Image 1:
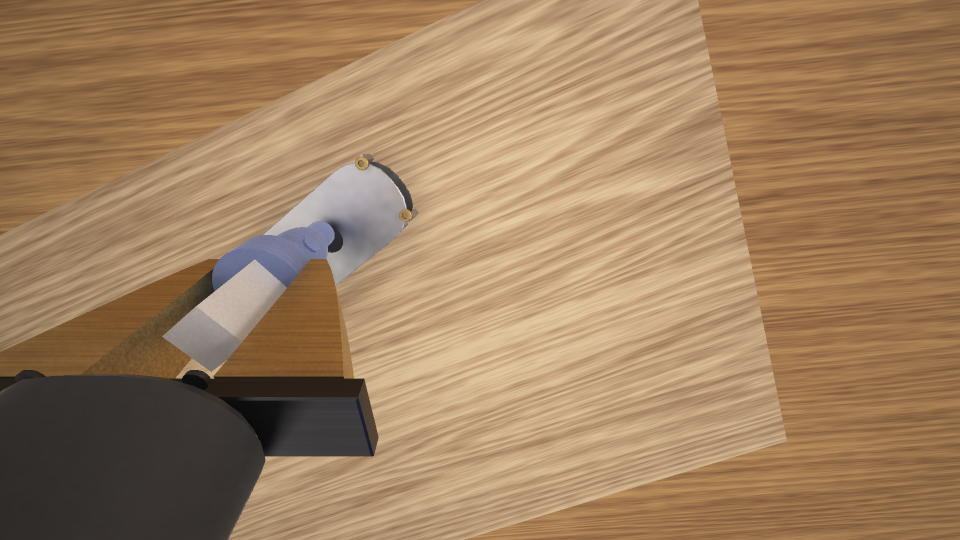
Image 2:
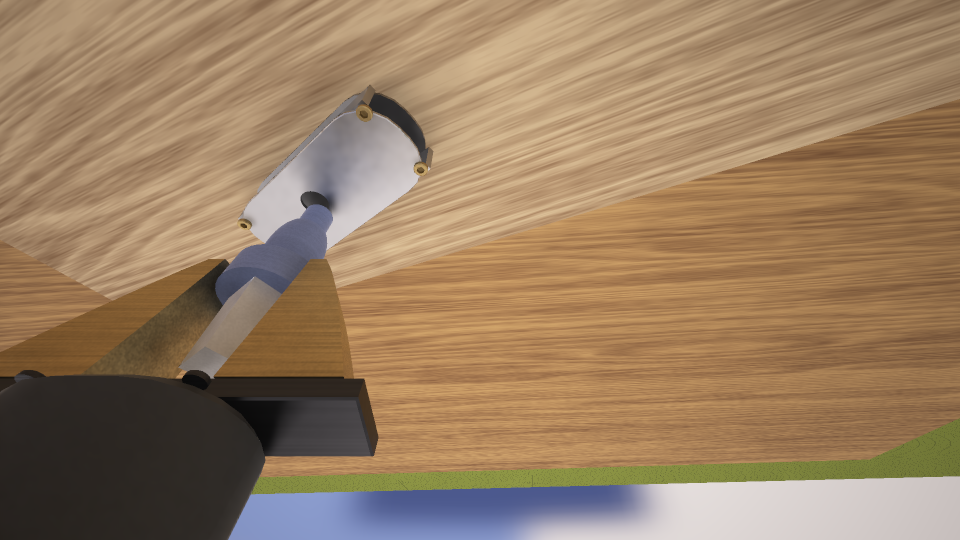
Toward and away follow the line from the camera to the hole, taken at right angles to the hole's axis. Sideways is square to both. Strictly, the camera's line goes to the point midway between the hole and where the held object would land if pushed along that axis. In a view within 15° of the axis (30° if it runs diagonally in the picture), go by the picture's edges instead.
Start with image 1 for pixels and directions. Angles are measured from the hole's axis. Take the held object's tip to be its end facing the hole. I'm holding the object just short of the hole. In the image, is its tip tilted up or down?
Up
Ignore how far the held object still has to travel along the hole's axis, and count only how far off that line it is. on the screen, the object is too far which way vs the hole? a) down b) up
b
